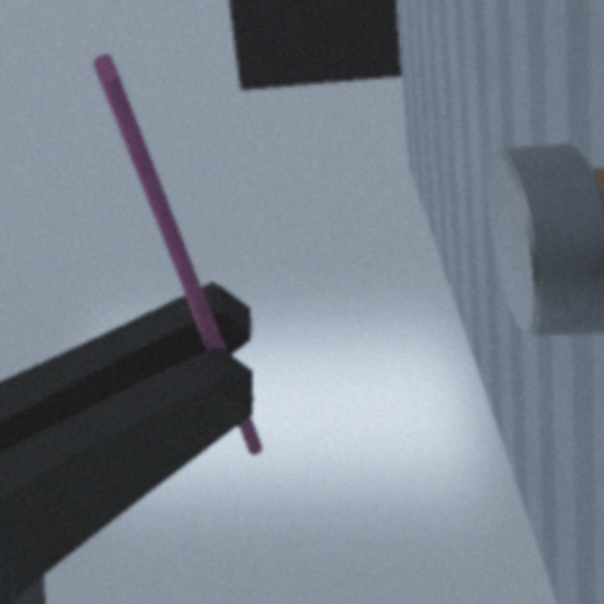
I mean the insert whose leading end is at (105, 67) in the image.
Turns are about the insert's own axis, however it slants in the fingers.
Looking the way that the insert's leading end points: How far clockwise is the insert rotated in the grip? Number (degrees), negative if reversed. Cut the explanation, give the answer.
18

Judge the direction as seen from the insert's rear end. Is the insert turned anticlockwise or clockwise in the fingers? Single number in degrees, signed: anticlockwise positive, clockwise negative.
-18
